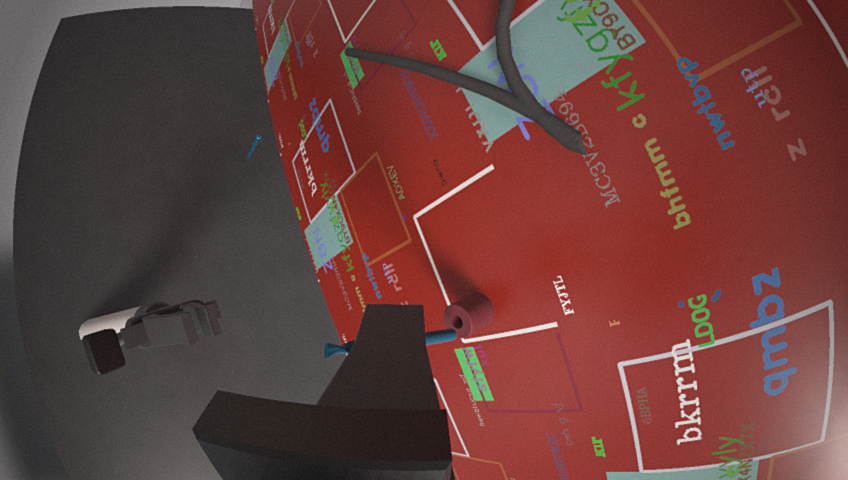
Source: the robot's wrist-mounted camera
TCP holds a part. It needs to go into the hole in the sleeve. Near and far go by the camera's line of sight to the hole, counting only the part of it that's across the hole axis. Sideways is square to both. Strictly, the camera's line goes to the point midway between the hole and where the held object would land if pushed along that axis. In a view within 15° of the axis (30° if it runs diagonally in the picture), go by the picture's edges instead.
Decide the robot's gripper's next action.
Tilt the part's back end 13 deg toward the bottom of the picture and 13 deg to the far side, pivoting on its leading end. Move the part 4 mm toward the top of the picture. Then guide it straight in.
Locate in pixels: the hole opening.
[456, 321]
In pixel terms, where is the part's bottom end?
[452, 334]
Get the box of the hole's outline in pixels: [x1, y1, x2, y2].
[451, 314, 462, 328]
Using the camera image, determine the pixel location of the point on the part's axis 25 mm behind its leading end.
[416, 340]
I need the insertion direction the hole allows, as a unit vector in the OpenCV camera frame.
[0.71, -0.20, 0.68]
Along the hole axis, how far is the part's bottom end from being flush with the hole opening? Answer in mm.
7 mm
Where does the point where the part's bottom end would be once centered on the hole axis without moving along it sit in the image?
[448, 327]
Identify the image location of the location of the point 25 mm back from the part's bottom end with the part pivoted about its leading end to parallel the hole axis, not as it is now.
[414, 356]
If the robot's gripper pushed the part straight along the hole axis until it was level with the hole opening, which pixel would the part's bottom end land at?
[461, 328]
